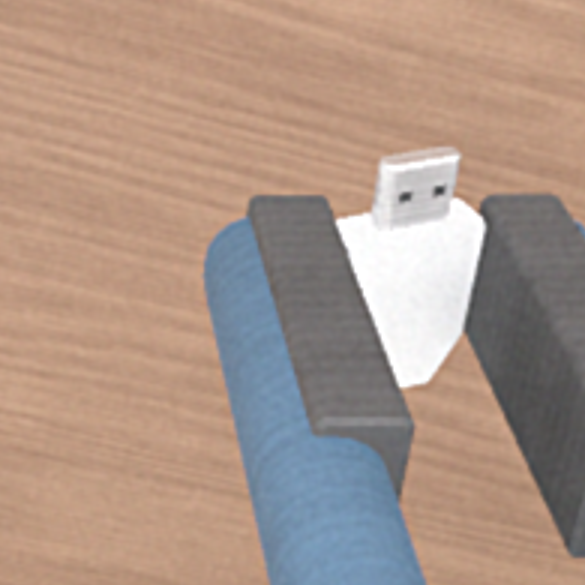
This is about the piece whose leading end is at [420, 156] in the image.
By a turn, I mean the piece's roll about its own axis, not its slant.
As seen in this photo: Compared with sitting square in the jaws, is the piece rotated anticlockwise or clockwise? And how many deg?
anticlockwise, 18°
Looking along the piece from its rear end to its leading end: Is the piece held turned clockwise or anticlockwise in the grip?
clockwise
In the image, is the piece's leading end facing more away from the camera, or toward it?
toward
